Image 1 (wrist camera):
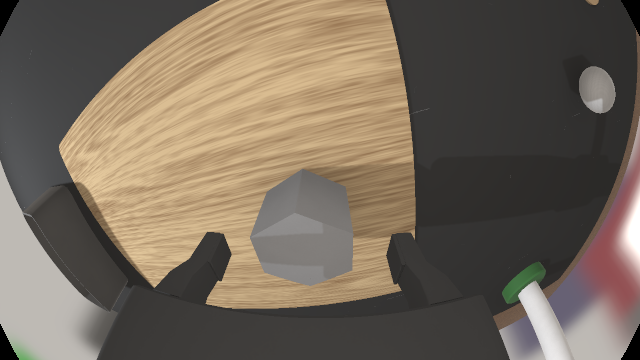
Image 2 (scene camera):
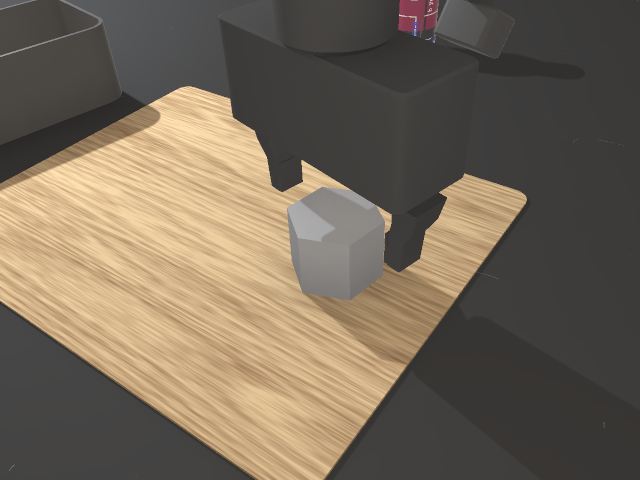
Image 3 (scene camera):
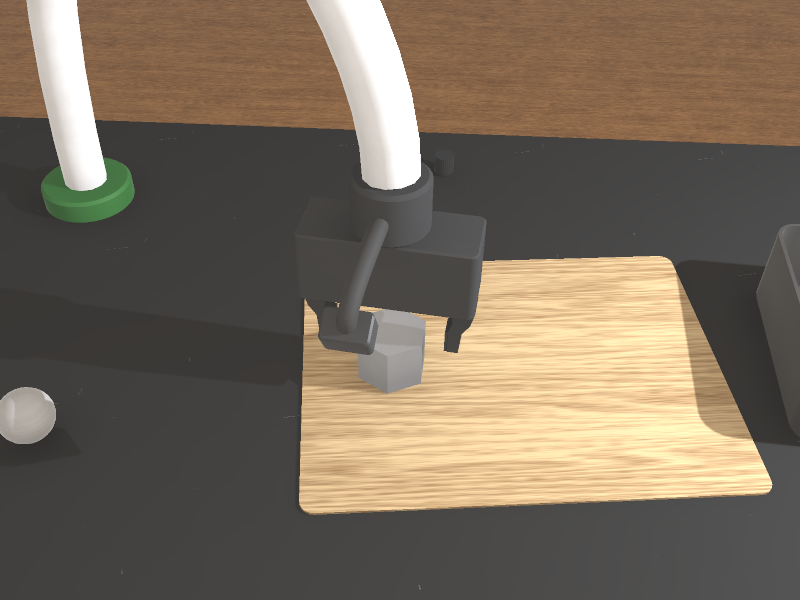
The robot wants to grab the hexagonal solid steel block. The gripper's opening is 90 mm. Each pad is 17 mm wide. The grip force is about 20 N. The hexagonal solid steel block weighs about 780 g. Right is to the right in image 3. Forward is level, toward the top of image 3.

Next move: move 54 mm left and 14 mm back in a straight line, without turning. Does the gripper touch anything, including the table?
Yes.
